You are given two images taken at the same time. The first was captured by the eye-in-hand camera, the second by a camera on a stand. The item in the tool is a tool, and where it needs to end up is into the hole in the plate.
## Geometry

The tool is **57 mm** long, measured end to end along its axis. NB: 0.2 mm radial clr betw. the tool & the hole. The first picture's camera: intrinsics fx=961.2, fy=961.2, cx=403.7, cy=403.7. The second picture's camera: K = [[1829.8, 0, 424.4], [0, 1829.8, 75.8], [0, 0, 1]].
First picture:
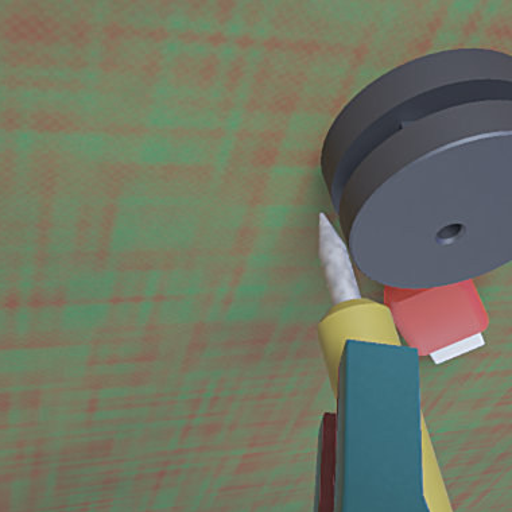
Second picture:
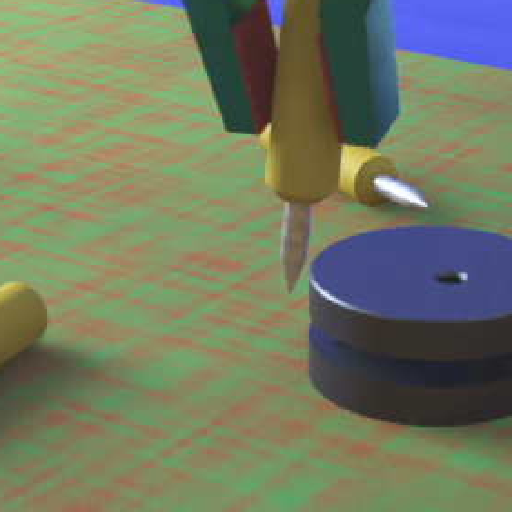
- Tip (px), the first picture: (321,214)
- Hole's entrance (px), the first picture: (450,233)
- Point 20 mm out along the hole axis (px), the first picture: (490,332)
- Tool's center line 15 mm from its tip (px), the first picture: (348,304)
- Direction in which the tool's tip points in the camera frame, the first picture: [-0.28, -0.91, 0.30]
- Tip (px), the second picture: (289,292)
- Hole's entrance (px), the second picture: (450,277)
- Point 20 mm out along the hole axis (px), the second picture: (454,159)
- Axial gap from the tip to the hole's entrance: 4.7 mm
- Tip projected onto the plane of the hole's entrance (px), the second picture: (289,321)
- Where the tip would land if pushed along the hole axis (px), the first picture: (312,188)
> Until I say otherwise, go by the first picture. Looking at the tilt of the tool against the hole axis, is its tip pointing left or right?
Right
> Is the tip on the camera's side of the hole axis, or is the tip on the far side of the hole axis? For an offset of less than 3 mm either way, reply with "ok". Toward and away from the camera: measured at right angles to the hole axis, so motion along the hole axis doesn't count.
Camera's side
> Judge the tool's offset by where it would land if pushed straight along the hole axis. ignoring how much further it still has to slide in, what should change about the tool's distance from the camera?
make it farther
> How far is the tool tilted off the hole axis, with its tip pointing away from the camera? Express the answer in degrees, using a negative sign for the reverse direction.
-6
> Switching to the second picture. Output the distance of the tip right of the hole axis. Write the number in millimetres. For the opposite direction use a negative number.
-25.0
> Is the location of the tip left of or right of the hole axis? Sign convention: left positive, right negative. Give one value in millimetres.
25.0
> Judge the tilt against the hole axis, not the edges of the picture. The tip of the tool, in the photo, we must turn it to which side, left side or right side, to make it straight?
right
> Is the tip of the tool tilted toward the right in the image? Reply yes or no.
no
